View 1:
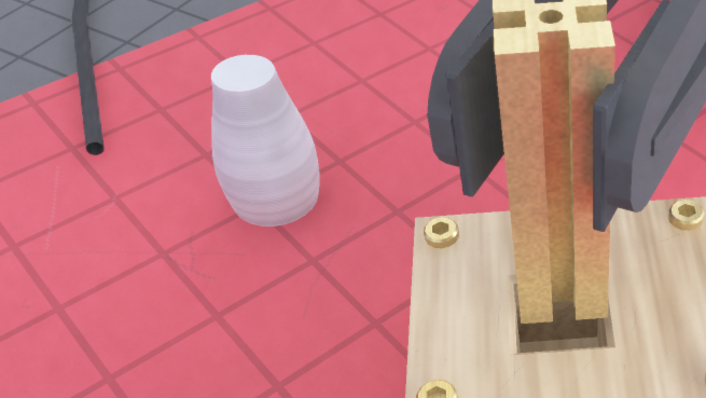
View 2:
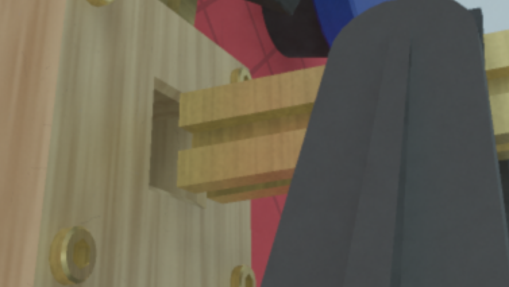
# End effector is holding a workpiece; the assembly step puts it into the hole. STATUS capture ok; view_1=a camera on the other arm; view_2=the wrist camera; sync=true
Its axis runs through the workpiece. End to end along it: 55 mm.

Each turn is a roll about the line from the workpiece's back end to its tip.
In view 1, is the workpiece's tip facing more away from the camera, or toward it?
Away

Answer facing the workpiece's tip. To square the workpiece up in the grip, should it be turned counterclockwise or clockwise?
Counterclockwise
